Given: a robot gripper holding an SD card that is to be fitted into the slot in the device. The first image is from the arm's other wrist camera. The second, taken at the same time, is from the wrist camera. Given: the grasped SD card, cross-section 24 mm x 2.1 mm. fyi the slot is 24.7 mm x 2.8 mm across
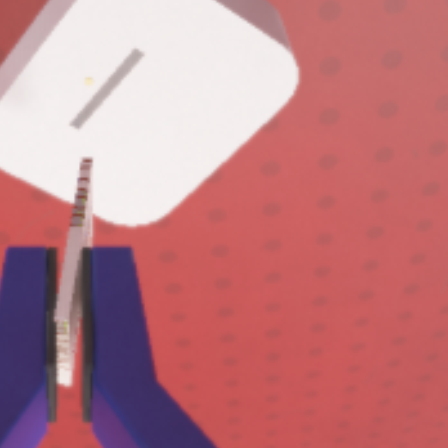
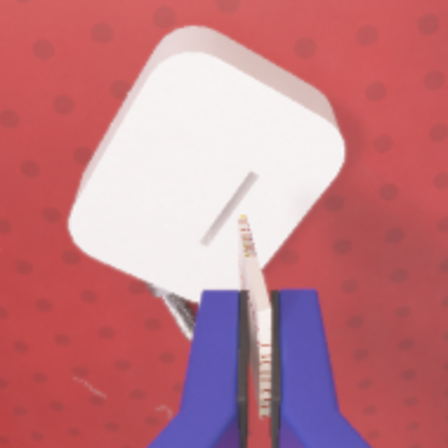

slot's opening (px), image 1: (105,90)
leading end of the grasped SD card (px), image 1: (87,199)
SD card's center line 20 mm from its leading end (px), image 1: (72,291)
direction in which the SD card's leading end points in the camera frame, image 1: [0.13, -0.75, 0.65]
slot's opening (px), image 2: (228,210)
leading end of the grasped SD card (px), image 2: (243,268)
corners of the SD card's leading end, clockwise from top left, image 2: (236,217), (247,216), (249,314), (240,315)
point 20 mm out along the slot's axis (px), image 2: (229,261)
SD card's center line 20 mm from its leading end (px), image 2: (256,326)
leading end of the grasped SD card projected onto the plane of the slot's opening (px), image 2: (239,195)
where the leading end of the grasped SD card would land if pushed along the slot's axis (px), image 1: (92,105)
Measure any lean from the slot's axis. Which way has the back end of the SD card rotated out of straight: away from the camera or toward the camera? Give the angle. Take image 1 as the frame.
Away from the camera, 7°
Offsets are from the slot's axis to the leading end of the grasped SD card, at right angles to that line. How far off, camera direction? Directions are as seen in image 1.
4.1 mm too far from the camera.
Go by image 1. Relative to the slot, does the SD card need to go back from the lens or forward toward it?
Forward toward the lens, 4.1 mm.
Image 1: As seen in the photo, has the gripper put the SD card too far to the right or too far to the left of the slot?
It has put it too far to the left.
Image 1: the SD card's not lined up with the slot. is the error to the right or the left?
to the left
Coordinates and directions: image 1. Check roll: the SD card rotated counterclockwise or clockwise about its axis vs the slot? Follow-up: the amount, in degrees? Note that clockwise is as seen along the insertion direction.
33° counterclockwise
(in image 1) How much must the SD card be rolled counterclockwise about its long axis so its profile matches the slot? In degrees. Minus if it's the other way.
-33
